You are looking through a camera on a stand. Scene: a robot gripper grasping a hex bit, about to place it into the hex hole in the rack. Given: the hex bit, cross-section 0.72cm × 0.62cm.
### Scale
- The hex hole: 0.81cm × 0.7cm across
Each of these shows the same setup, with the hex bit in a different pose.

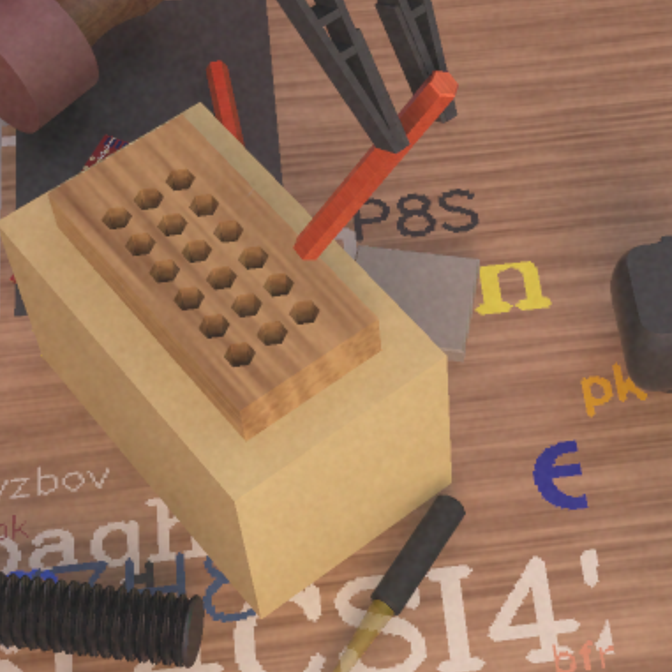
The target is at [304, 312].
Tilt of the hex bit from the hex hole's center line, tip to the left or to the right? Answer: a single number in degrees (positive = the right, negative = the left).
-26
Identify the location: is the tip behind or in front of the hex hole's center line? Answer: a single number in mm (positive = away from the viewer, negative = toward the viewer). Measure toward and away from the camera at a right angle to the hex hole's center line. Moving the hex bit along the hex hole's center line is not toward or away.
-3.7
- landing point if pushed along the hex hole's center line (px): [316, 322]
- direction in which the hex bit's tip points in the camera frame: [-0.47, 0.44, 0.77]

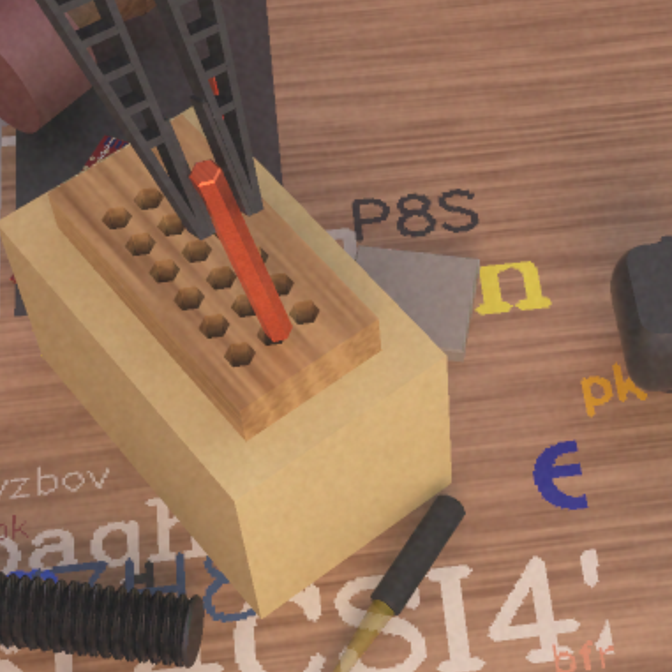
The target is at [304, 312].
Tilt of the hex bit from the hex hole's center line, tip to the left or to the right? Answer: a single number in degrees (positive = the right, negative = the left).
+8
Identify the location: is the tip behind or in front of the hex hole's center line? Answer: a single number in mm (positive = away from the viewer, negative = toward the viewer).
-5.8
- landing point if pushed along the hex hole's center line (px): [279, 335]
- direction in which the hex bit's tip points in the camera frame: [0.11, 0.47, 0.88]

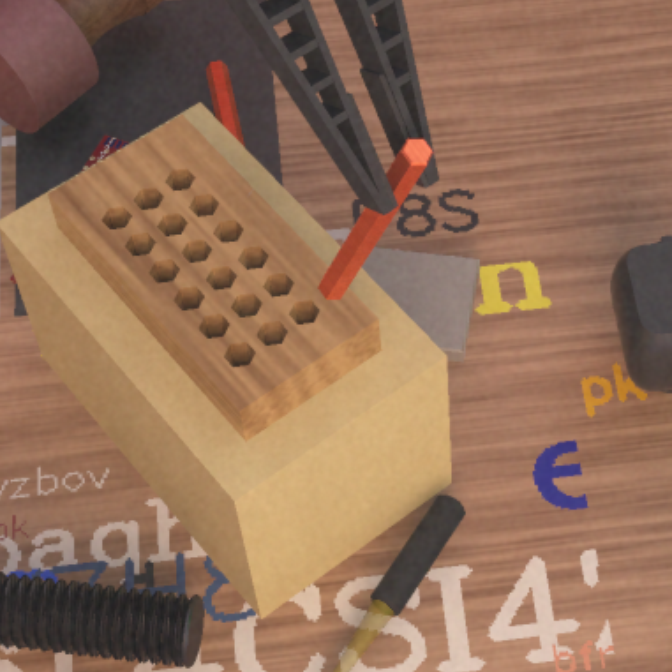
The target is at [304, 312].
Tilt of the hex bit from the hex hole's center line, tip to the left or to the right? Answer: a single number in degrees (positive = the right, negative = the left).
-16
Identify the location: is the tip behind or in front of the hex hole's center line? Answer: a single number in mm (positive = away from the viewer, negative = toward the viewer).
-7.2
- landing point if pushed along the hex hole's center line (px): [336, 331]
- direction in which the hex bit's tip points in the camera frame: [-0.32, 0.38, 0.87]
